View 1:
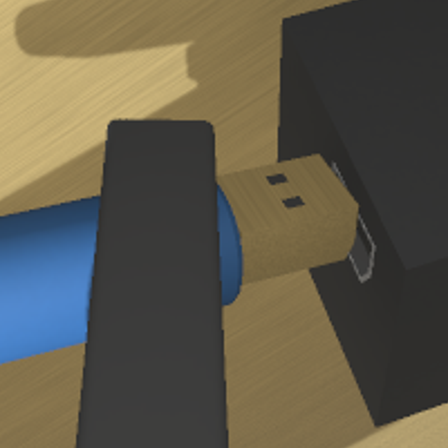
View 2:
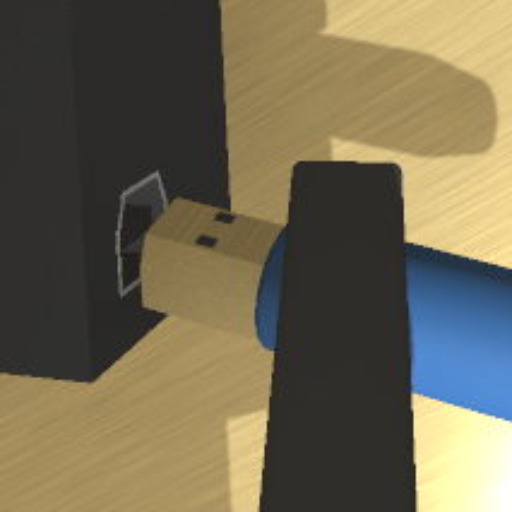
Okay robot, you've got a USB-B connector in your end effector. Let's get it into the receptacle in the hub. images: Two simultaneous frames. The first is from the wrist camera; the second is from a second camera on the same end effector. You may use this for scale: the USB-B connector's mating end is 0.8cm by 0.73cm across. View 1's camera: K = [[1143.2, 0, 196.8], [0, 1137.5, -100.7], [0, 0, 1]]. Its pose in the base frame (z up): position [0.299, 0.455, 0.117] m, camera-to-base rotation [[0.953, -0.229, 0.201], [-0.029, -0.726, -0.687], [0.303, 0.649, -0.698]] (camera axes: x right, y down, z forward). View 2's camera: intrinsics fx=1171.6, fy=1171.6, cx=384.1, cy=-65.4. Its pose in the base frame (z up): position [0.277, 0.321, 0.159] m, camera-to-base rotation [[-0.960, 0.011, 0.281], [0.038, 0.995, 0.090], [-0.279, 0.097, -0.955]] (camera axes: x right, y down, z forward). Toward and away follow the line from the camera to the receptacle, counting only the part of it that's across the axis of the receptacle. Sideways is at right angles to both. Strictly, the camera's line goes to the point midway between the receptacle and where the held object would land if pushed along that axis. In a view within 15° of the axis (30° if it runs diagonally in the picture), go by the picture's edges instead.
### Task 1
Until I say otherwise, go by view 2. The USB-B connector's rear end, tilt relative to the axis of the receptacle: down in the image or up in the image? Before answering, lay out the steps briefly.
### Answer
Tip at (160, 246)
30 mm back along its center line: (476, 334)
If it were straight, that would be at (482, 269)
The difference has a component of 65.8 px down in the image
At about 12.39 px/mm, that's 65.8 / 12.39 = 5.3 mm
Its rear end leans asin(5.3 / 30) = 10° that way, so its tip points up in the image
Final answer: down

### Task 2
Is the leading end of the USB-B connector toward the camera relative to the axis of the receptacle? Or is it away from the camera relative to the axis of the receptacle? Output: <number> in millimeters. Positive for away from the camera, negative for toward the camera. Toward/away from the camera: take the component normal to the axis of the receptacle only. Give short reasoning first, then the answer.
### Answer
View 2: tip at (160, 246), receptacle at (143, 229)
View 1: tip at (336, 209), receptacle at (350, 228)
Let g be the gap along the axis, d the offset away from view 2's camera, and s the offset downward in view 2
s ≈ 1.4 mm
In view 2 it looks 1.8 mm out along the axis: 0.89 g + 0.46 d = 1.8
In view 1 it looks -2.0 mm across the axis (down is positive): -0.99 d - 0.11 s = -2.0
Solving: g = 1.1 mm, d = 1.9 mm
Final answer: 1.9

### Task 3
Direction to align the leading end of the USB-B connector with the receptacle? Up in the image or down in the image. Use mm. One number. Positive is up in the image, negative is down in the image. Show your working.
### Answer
Tip at (160, 246), receptacle at (143, 229)
Gap along the axis ≈ 1.0 mm
Pushed straight in, it lands at (151, 245)
Its miss has a component of 15.9 px down in the image
Scale that way ≈ 11.34 px/mm
Offset = 15.9 / 11.34 = 1.4 mm
Final answer: 1.4

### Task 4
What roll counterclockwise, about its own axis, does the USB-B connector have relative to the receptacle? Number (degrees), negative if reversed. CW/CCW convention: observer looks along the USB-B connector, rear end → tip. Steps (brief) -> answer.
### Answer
Across its tip, its midline runs from (159, 214) to (162, 278)
Matched to the receptacle, that would run from (165, 208) to (156, 284)
So it's rolled about 17° counterclockwise
Final answer: 17
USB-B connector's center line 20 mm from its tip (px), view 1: (136, 256)
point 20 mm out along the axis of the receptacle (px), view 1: (149, 290)
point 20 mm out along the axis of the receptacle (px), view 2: (352, 243)
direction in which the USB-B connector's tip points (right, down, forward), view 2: [-0.94, -0.17, 0.29]
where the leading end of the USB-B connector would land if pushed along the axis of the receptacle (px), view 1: (346, 206)
